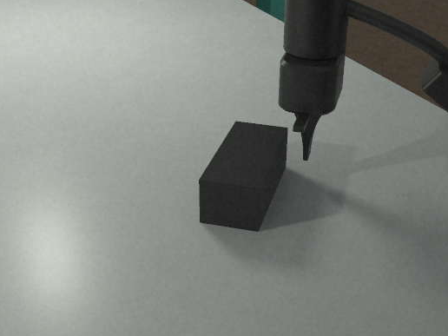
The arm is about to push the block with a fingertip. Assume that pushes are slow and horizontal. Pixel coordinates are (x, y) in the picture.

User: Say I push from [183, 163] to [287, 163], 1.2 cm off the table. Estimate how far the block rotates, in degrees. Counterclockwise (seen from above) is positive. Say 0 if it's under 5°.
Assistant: -46

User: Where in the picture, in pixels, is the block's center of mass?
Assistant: [246, 172]
